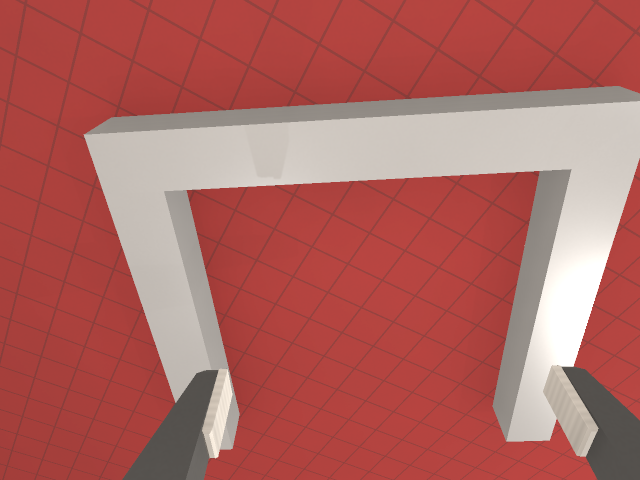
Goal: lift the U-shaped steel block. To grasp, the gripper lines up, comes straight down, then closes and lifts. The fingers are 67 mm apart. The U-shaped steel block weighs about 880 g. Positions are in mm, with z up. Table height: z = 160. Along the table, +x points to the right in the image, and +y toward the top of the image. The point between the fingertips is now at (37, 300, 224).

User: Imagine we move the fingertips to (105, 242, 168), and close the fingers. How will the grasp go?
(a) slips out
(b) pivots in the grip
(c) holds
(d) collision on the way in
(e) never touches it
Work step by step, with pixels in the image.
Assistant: Open fingertips: (447, 372) and (621, 371)
Their height above the table: 8 mm
Way in: clear.
The fingers overlap it by 9 mm from their tips.
Width at the pads: 17 mm
Once gripped, the pads press on it head-on.
Weight: about 880 g
Center of mass: (363, 262), 85 mm horizontally from the middle of where it's gripped
That's more twist than the pads can resist.
Answer: b
